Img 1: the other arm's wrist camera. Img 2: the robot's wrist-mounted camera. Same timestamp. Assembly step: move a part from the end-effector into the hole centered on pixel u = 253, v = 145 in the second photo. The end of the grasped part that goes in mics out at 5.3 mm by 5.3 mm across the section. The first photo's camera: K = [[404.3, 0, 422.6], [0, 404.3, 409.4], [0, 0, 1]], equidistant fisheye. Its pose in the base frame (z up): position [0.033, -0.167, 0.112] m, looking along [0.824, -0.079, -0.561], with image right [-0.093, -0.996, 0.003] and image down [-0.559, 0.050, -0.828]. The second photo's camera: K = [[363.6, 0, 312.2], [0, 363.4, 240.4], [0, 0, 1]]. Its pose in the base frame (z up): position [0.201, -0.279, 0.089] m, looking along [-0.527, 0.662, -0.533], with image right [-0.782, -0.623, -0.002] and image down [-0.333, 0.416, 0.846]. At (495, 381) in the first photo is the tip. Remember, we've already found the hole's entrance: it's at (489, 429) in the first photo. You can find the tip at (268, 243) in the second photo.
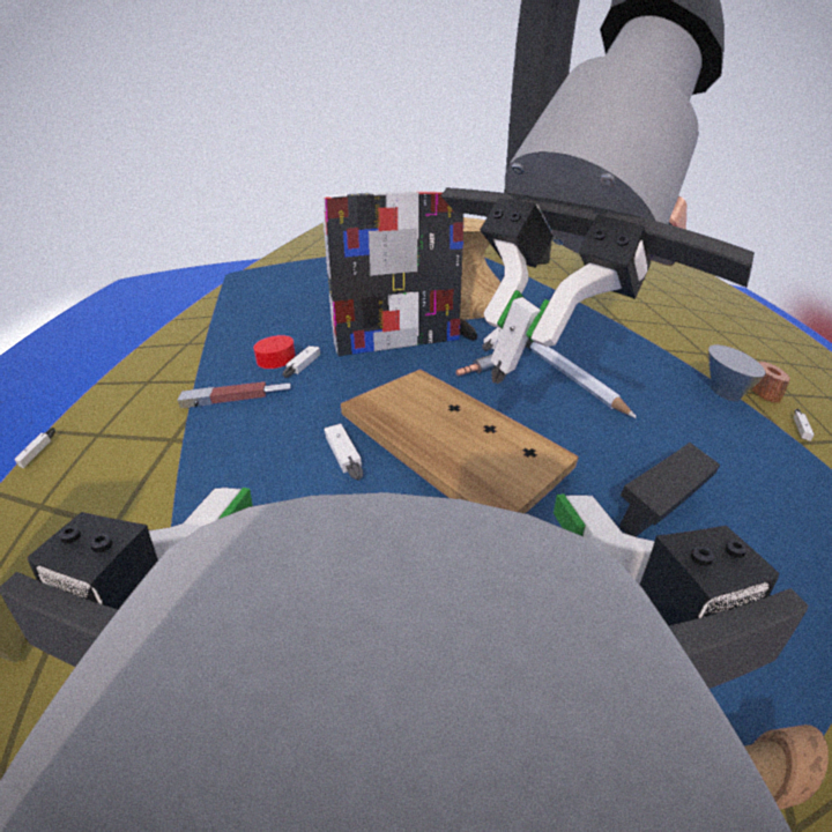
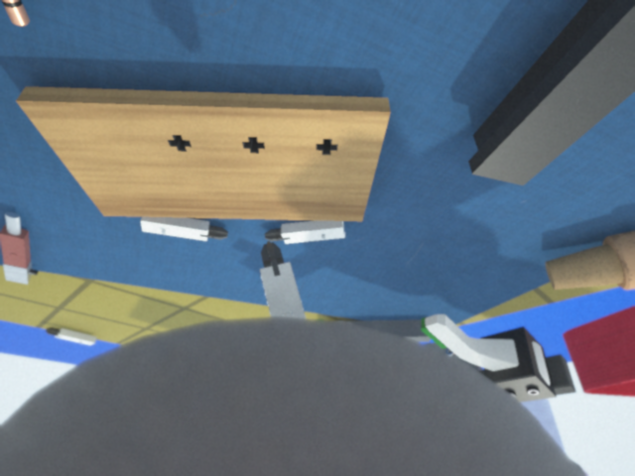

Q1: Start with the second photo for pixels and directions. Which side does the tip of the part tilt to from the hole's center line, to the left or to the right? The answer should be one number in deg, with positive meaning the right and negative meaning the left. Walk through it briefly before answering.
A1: Tip at (268, 243)
20 mm back along its center line: (286, 311)
If it were straight, that would be at (263, 314)
The difference has a component of 22.9 px to the right
At about 4.14 px/mm, that's 22.9 / 4.14 = 5.5 mm
Its tail end leans asin(5.5 / 20) = 16° that way, so its tip points to the left
So: -16
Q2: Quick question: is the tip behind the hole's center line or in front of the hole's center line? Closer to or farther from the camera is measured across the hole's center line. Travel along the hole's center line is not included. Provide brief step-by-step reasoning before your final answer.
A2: The second photo: tip at (268, 243), hole at (253, 145)
The first photo: tip at (495, 381), hole at (489, 429)
Let g be the gap along the axis, d the offset away from the second photo's camera, and s the offset to the right in the second photo
s ≈ 6.9 mm
In the second photo it looks 24.9 mm out along the axis: 0.69 g + 0.72 d - 0.03 s = 24.9
In the first photo it looks 17.8 mm out along the axis: 0.81 g - 0.42 d - 0.42 s = 17.8
Solving: g = 29.1 mm, d = 6.9 mm
So: Behind
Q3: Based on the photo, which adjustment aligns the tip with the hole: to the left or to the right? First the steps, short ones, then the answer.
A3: Tip at (268, 243), hole at (253, 145)
Gap along the axis ≈ 29.1 mm
Pushed straight in, it lands at (274, 164)
Its miss has a component of 22.9 px to the right
Scale that way ≈ 3.33 px/mm
Offset = 22.9 / 3.33 = 6.9 mm
So: Left
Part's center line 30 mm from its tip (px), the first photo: (522, 315)
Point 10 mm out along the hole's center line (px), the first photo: (492, 409)
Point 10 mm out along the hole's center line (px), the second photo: (250, 170)
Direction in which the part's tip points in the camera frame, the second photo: [-0.28, -0.82, 0.50]
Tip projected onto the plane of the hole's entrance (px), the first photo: (488, 442)
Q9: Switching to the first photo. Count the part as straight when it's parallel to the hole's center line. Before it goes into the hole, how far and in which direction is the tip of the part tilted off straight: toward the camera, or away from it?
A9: 10° away from the camera
